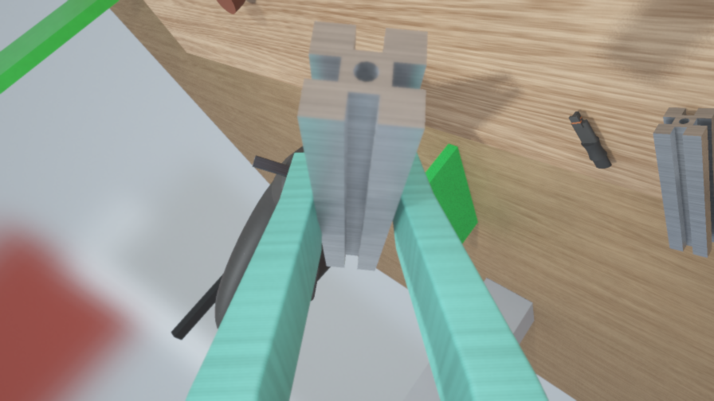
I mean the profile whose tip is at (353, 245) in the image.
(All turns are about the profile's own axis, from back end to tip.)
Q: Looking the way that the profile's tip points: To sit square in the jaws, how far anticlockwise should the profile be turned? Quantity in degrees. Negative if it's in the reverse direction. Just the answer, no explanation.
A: +7
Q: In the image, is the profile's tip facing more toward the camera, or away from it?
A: away
